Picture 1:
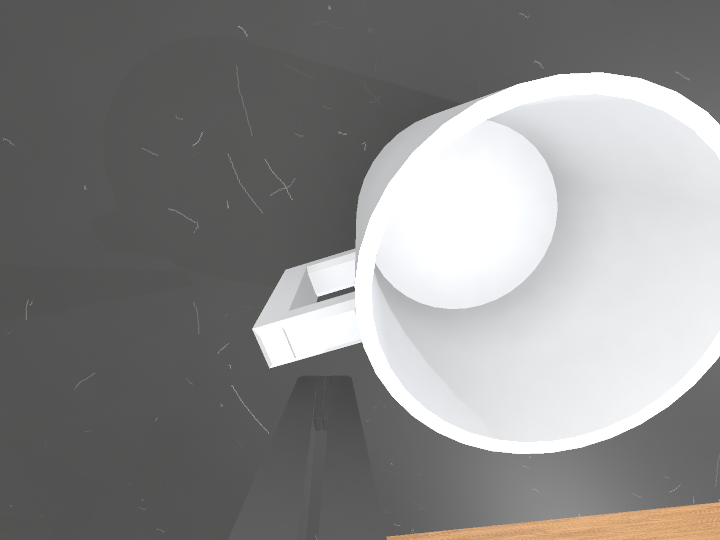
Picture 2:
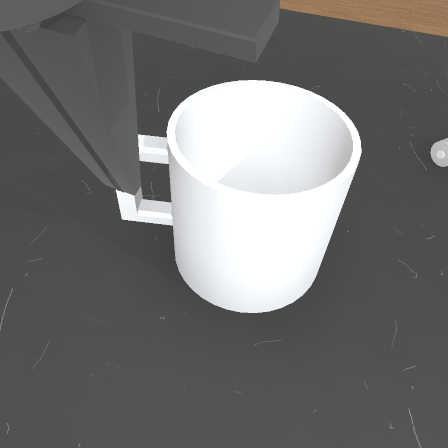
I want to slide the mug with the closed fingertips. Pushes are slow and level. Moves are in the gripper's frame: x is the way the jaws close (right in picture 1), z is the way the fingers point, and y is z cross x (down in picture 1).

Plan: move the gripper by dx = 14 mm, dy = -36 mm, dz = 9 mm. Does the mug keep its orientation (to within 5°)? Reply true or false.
false
